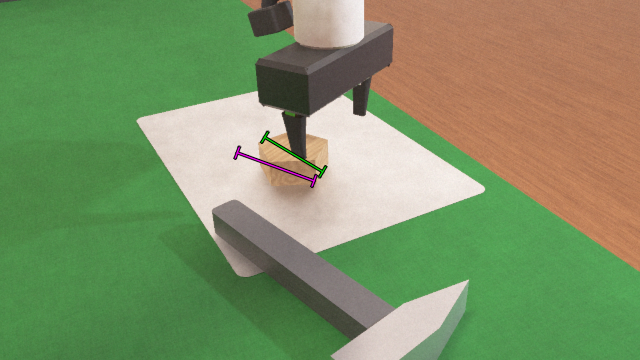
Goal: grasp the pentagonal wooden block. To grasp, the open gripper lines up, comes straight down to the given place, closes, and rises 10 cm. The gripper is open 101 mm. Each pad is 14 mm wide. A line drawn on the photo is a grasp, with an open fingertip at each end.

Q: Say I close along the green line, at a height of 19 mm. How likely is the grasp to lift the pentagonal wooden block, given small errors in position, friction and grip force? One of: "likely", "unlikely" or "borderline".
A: likely

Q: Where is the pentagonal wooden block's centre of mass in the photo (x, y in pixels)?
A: (293, 158)
